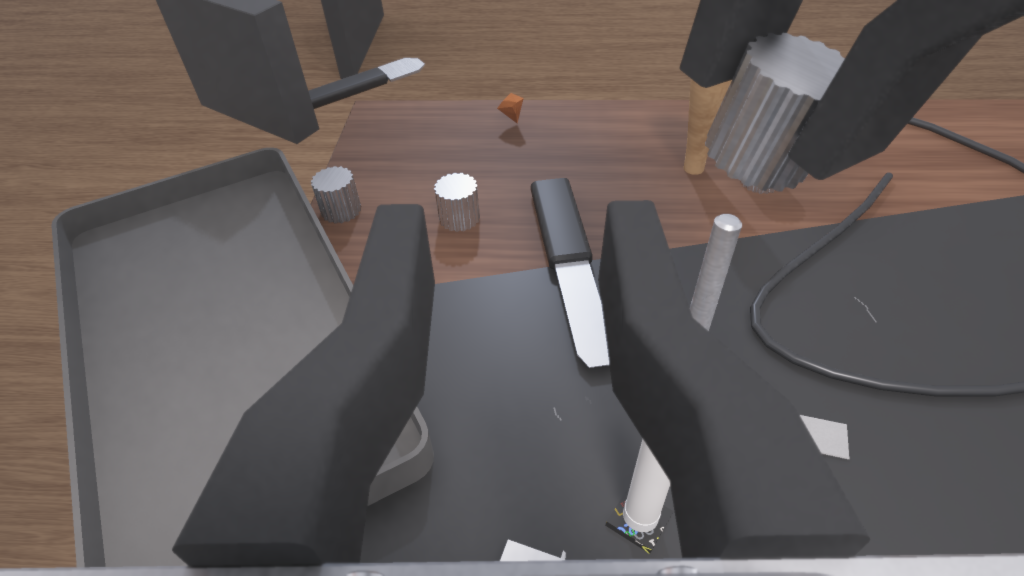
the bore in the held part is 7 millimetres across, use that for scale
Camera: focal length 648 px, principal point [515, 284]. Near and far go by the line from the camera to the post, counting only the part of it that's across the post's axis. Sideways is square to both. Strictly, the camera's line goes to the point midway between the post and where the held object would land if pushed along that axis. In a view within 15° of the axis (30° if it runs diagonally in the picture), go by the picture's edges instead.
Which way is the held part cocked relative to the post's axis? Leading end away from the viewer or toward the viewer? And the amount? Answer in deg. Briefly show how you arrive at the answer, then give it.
Leading end at [755, 155]
20 mm back along its center line: [796, 80]
If it were straight, that would be at [781, 72]
The difference has a component of 4.0 px toward the viewer
At about 1.86 px/mm, that's 4.0 / 1.86 = 2.2 mm
Its tail end leans asin(2.2 / 20) = 6° that way, so its leading end points away from the viewer
Final answer: away, 6°
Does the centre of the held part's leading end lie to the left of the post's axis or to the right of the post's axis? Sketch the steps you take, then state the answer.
Leading end at [755, 155], post at [729, 219]
Gap along the axis ≈ 16.8 mm
Pushed straight on, it lands at [737, 214]
Its miss has a component of 6.7 px to the right
Scale that way ≈ 4.22 px/mm
Offset = 6.7 / 4.22 = 1.6 mm
Final answer: right
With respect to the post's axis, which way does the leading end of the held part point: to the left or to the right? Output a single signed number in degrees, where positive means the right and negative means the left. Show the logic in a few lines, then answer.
Leading end at [755, 155]
20 mm back along its center line: [796, 80]
If it were straight, that would be at [781, 72]
The difference has a component of 16.7 px to the right
At about 5.03 px/mm, that's 16.7 / 5.03 = 3.3 mm
Its tail end leans asin(3.3 / 20) = 9° that way, so its leading end points to the left
Final answer: -9
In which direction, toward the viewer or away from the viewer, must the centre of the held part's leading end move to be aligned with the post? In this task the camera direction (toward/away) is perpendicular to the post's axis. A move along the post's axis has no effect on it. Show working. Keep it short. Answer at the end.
Leading end at [755, 155], post at [729, 219]
Gap along the axis ≈ 16.8 mm
Pushed straight on, it lands at [737, 214]
Its miss has a component of 6.8 px away from the viewer
Scale that way ≈ 2.23 px/mm
Offset = 6.8 / 2.23 = 3.0 mm
Final answer: toward
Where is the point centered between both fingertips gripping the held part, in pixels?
[778, 107]
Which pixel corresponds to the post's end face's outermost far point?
[730, 214]
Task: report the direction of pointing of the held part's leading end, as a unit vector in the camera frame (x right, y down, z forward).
[-0.14, 0.62, 0.77]
